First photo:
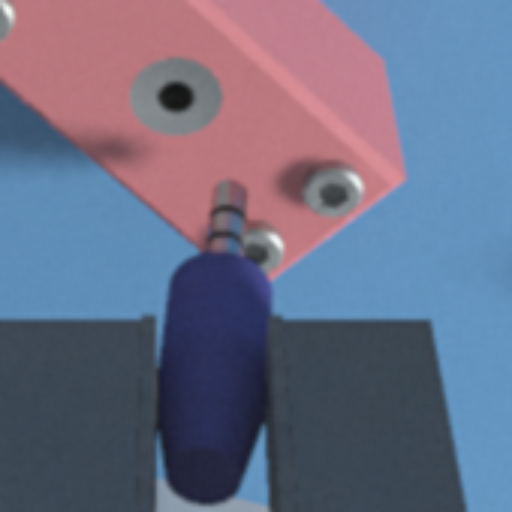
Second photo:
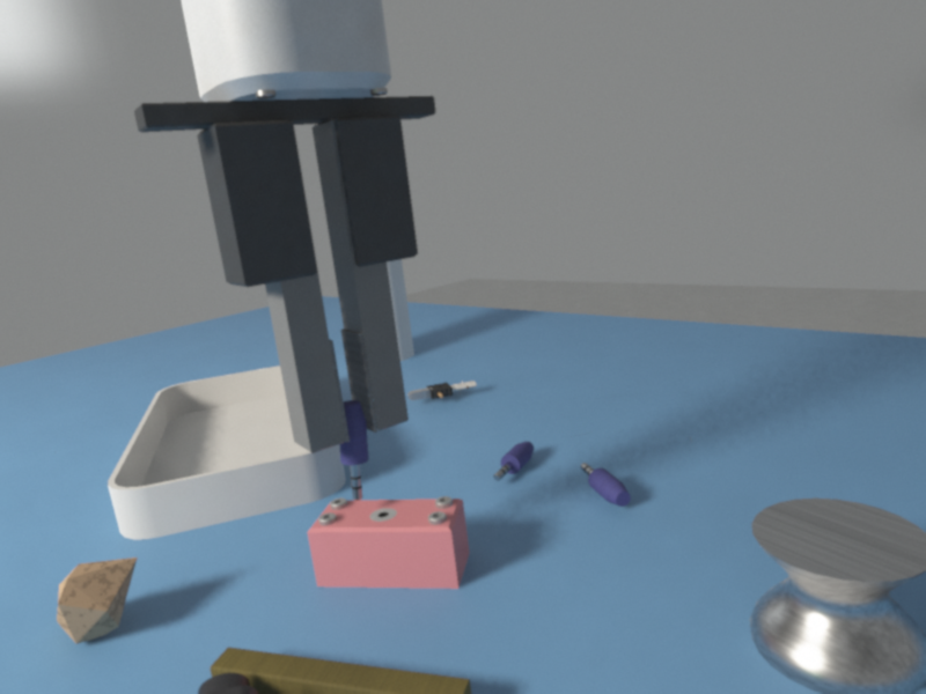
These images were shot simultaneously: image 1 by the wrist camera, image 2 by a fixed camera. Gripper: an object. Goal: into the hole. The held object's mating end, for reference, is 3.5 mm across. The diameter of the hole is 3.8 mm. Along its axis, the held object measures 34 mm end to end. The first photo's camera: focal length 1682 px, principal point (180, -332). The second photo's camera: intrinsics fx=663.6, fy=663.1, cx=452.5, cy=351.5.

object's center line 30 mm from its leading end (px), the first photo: (207, 434)
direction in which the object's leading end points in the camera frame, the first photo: [0.09, -0.37, 0.93]

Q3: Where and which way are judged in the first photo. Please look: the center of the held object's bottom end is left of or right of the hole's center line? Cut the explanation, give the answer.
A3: right

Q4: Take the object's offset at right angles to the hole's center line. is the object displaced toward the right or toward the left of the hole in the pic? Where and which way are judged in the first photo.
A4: toward the right
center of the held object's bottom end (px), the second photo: (357, 499)
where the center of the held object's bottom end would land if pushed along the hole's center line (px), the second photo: (360, 513)
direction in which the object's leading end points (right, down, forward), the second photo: [0.04, 0.98, 0.19]

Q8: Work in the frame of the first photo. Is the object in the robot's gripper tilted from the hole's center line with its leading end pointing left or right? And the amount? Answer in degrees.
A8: right, 5°

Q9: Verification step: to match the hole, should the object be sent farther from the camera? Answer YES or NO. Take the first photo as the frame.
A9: NO

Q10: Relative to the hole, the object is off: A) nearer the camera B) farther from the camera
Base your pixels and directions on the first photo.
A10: B
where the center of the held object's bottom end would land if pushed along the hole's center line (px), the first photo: (228, 155)
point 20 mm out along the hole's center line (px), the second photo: (375, 460)
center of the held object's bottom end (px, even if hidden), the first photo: (230, 190)
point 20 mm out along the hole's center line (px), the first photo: (175, 234)
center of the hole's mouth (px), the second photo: (383, 514)
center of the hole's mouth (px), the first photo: (176, 96)
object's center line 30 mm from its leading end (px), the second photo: (351, 414)

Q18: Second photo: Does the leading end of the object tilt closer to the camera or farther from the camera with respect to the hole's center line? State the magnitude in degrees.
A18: closer, 2°

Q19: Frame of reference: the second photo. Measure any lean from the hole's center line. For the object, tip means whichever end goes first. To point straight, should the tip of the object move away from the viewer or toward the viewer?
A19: away
